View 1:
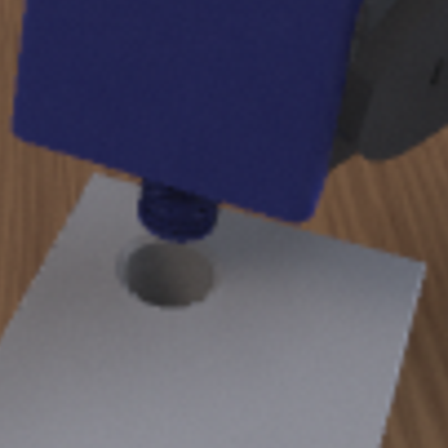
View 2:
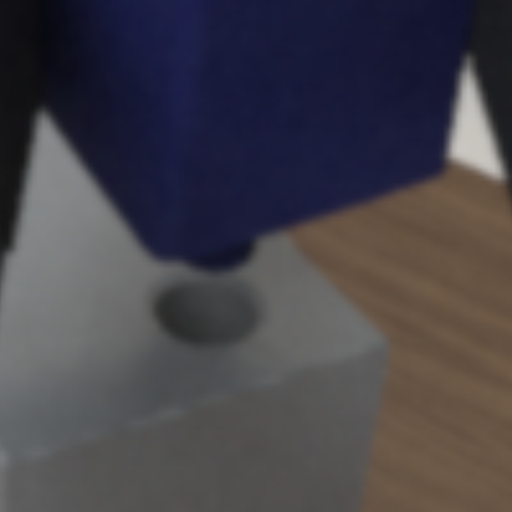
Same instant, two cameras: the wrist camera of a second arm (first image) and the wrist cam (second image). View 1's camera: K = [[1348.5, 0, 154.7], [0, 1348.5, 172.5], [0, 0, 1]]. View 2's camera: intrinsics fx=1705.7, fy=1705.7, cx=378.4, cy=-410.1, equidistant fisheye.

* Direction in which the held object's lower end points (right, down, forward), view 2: [-0.14, 0.92, 0.36]
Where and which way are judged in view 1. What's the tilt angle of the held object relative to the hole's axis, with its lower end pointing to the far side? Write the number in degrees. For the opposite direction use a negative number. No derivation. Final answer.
-4
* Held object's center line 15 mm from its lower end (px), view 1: (199, 92)
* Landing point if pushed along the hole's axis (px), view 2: (204, 306)
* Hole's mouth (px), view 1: (169, 268)
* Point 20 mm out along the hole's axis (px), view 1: (184, 116)
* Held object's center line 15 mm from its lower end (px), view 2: (227, 111)
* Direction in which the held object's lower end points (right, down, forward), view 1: [-0.13, 0.78, 0.61]
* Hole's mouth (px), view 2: (206, 306)
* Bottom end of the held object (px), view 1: (176, 218)
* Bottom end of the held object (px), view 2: (210, 243)
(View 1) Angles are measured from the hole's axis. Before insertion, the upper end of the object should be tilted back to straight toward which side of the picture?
Left
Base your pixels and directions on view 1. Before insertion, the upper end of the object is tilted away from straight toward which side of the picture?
Right
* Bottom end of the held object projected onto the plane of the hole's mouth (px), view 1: (171, 269)
